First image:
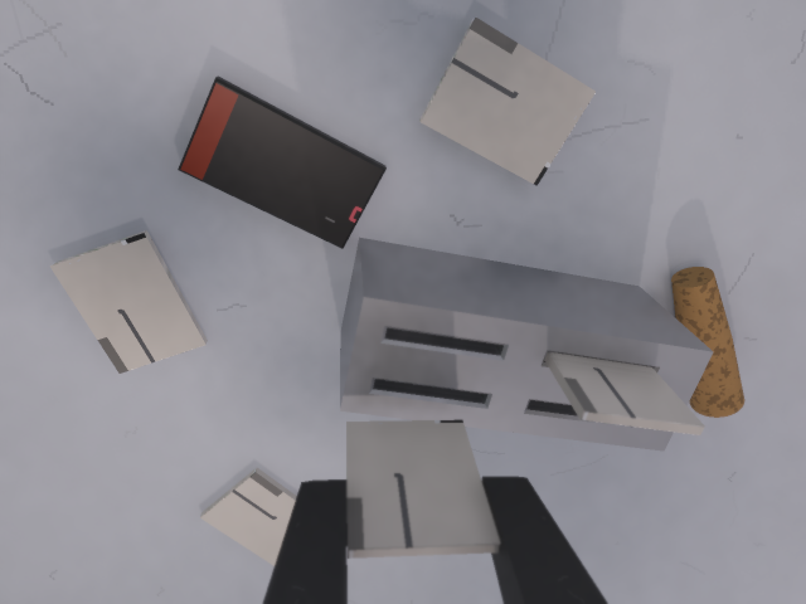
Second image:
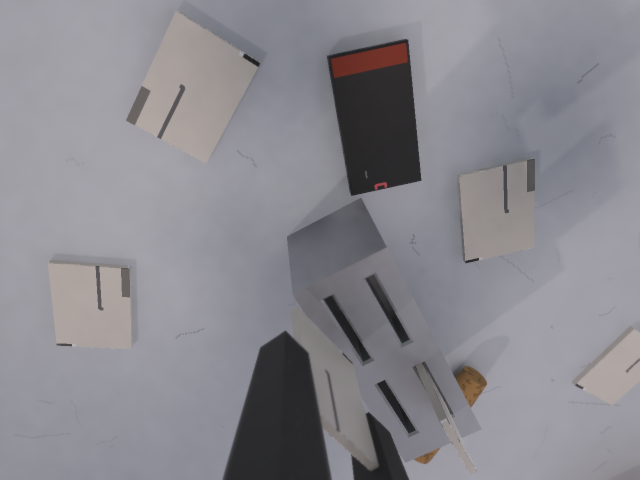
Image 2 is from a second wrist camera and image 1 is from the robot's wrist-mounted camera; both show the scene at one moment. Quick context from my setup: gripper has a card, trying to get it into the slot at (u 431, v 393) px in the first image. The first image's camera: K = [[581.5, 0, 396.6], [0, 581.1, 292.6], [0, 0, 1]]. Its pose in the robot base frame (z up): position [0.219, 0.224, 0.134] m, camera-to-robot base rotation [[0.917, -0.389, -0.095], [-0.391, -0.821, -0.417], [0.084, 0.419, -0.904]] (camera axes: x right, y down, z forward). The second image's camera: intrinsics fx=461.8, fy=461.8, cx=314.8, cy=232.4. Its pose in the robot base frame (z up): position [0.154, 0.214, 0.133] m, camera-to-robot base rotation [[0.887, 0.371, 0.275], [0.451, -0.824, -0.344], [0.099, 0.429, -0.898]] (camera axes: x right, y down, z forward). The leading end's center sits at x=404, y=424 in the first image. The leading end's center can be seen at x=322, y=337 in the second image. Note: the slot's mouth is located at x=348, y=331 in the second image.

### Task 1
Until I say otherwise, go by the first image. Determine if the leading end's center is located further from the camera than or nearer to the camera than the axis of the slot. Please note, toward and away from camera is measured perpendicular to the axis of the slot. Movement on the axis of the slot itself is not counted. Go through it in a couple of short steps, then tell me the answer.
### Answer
The first image: leading end at x=404, y=424, slot at x=431, y=393
The second image: leading end at x=322, y=337, slot at x=348, y=331
Let g be the gap along the axis, d the offset away from the first image's camera, and s the offset to the right in the first image
s ≈ -6.7 mm
In the first image it looks 4.8 mm out along the axis: 0.58 g + 0.81 d + 0.04 s = 4.8
In the second image it looks -6.9 mm across the axis (right is positive): -0.81 d + 0.59 s = -6.9
Solving: g = 3.7 mm, d = 3.6 mm
So: further
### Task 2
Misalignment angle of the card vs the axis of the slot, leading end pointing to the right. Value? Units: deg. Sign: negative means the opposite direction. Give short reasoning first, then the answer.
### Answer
Leading end at x=404, y=424
30 mm back along its center line: x=423, y=541
If it were straight, that would be at x=422, y=541
The difference has a component of 0.5 px to the right
At about 6.29 px/mm, that's 0.5 / 6.29 = 0.1 mm
Its back end leans asin(0.1 / 30) = 0° that way
So: 0
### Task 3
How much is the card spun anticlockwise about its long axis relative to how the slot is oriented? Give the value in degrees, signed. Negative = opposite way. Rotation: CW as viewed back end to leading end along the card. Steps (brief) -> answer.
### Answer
Across its leading end, its midline runs from x=346, y=425 to x=462, y=423
Matched to the slot, that would run from x=346, y=417 to x=460, y=431
So it's rolled about 9° anticlockwise
So: 9
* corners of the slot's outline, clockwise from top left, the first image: x=375, y=380, x=488, y=396, x=485, y=405, x=372, y=391
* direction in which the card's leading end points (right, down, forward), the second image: [-0.10, -0.43, 0.90]
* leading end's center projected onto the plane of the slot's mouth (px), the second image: x=321, y=328
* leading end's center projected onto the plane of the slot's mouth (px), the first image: x=403, y=413
